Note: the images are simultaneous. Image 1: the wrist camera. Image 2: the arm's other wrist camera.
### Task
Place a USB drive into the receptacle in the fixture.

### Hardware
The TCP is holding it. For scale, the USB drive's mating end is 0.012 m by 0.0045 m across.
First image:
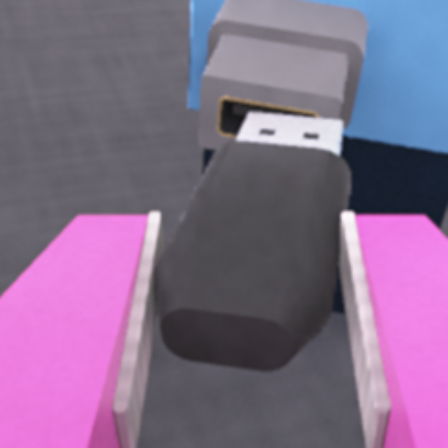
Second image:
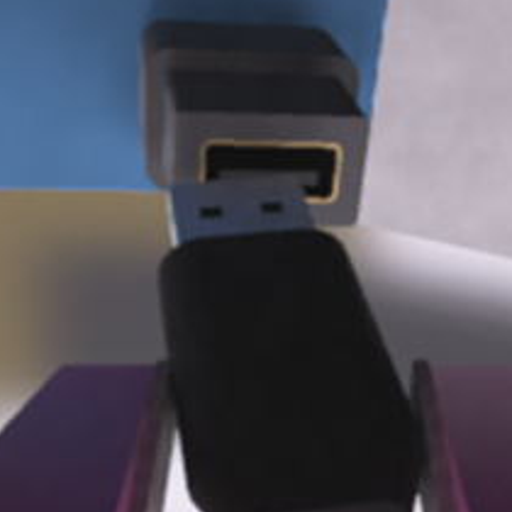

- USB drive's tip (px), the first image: (294, 132)
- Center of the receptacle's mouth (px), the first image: (267, 123)
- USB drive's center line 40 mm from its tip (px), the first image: (229, 330)
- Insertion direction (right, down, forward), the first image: [0.18, -0.66, 0.73]
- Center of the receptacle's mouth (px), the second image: (270, 172)
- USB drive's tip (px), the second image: (233, 200)
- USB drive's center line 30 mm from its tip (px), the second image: (292, 416)
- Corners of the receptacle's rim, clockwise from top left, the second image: (205, 143), (338, 147), (332, 199), (203, 197)
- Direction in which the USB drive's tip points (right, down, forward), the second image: [-0.18, -0.68, 0.71]
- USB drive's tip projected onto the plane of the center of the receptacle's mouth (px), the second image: (228, 186)
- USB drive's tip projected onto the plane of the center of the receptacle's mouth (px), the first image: (297, 119)
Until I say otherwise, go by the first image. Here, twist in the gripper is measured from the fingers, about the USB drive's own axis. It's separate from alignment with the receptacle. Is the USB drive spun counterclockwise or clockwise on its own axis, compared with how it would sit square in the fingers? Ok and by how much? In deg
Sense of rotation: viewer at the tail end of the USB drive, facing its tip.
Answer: Clockwise, 1°
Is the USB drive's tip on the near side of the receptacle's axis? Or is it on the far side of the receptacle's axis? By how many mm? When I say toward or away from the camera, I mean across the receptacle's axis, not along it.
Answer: Near side, 2.0 mm
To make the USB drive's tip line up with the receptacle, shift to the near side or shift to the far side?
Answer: Far side
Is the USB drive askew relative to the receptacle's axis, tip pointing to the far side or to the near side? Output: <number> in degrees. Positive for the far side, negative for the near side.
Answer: +6
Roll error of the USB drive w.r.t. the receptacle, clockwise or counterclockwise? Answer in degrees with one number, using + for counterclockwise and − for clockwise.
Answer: +5
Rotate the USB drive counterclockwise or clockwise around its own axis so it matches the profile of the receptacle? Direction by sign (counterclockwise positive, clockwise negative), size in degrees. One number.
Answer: -5
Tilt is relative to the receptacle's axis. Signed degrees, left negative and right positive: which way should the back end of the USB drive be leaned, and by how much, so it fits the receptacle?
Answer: +2°
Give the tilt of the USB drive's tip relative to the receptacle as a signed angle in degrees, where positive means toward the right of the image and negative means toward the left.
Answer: +2°
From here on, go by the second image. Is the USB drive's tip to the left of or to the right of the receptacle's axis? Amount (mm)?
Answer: Left, 4.2 mm
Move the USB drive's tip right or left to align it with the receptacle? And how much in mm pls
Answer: Right, 4.2 mm
